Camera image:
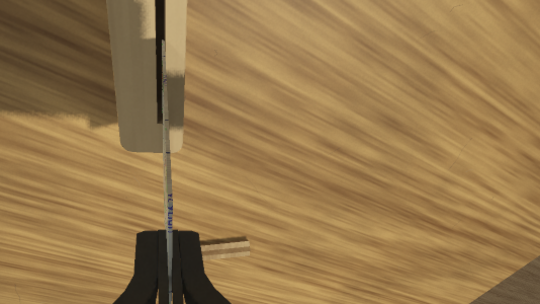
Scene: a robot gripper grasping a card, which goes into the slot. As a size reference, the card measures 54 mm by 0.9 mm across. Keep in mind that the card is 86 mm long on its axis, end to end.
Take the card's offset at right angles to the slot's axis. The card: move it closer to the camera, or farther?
Closer

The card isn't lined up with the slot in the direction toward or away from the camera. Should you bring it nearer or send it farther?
Nearer

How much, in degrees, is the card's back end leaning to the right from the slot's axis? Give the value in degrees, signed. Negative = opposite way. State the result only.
0.0

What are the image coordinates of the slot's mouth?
(160, 48)

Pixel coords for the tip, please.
(163, 115)

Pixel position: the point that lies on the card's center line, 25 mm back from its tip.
(164, 151)

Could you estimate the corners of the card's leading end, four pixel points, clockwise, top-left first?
(161, 44), (164, 44), (165, 171), (163, 171)

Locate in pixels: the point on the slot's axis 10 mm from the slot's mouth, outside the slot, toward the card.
(160, 59)

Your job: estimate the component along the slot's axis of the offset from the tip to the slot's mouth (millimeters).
2.3 mm

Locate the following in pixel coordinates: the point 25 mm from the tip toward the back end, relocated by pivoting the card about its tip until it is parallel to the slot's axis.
(164, 150)

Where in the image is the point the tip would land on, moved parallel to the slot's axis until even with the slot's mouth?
(163, 113)
